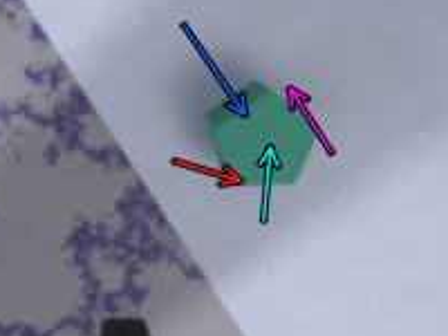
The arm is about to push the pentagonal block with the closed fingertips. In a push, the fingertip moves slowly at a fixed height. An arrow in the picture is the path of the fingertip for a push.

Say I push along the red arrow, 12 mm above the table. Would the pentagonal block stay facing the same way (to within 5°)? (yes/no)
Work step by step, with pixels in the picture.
The push goes from [174, 161] to [240, 180].
In the picture, it goes mostly right.
The center of mass is at [258, 136].
The push's line passes below the center of mass.
Pushing right, below the center of mass, turns it counterclockwise.
Answer: no
